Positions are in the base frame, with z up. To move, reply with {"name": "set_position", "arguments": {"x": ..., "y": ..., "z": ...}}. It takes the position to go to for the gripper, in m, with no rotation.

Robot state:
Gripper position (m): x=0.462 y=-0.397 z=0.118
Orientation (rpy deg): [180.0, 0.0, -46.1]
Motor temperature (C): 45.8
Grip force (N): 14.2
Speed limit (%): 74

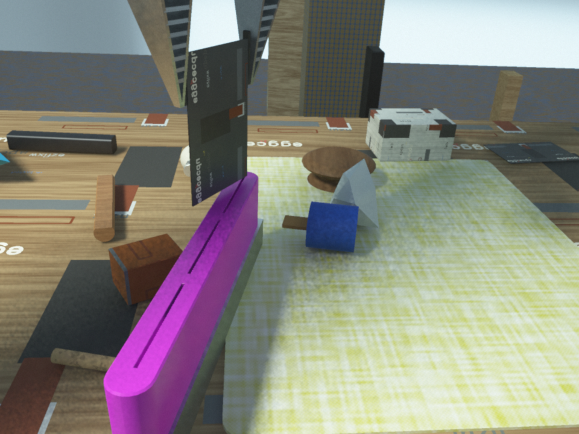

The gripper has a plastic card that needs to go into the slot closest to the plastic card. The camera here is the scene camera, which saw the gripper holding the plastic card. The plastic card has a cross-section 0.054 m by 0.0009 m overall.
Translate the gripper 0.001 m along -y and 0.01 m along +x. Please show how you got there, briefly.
Now at x=0.462 y=-0.397 z=0.118
Move by x=0.010 y=-0.001 z=0.000
x: 0.462 + 0.010 = 0.472
y: -0.397 - 0.001 = -0.398
z: 0.118 + 0.000 = 0.118
=> {"name": "set_position", "arguments": {"x": 0.472, "y": -0.398, "z": 0.118}}
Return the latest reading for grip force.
14.2 N
